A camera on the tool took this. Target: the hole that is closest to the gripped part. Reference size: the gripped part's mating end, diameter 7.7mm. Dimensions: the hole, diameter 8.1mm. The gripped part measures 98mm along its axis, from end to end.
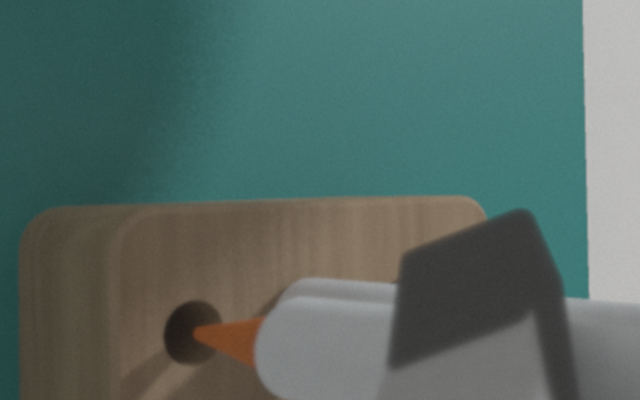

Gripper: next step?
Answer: It's lined up and straight, so push it straight in.
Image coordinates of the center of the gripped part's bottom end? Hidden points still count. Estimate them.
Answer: (199, 333)
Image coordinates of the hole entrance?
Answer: (193, 333)
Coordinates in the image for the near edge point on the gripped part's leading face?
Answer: (193, 332)
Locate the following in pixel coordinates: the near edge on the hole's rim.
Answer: (163, 328)
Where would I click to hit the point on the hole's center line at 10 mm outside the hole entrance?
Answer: (237, 340)
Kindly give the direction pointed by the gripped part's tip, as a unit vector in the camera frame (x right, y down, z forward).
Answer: [-0.72, 0.04, 0.69]
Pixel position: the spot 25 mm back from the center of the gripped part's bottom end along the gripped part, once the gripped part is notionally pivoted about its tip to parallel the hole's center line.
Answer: (318, 351)
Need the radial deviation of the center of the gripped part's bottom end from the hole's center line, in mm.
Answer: 0.1
